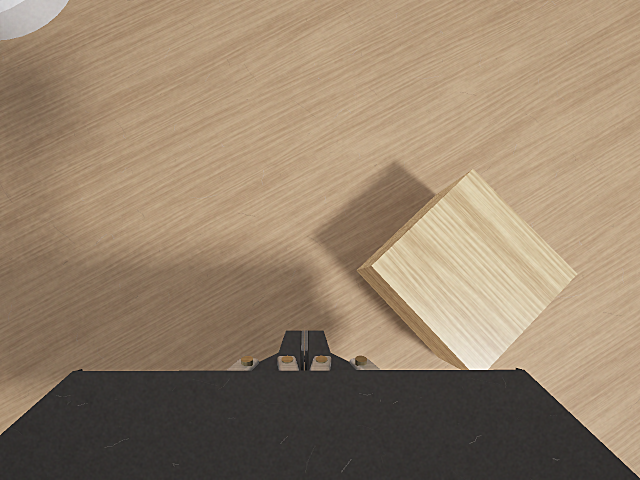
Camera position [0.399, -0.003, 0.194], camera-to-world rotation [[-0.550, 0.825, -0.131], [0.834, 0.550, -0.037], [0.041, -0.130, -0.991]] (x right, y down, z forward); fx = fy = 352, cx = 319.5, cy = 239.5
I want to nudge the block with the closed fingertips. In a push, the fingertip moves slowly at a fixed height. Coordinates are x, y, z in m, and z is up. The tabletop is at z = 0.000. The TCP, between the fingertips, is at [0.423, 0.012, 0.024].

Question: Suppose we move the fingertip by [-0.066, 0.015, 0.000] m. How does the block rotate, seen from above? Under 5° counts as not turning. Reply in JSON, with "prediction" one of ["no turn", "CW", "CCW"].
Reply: {"prediction": "CW"}
